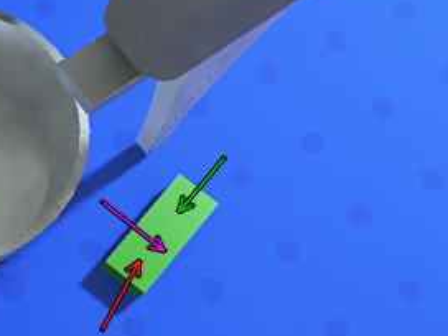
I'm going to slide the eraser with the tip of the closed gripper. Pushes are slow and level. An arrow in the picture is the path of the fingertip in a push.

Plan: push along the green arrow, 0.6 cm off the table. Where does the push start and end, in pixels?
From (223, 157) to (179, 211)

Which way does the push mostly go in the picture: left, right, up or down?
down

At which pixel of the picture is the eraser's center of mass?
(159, 235)

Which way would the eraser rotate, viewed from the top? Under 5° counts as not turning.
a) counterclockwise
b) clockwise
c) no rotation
c
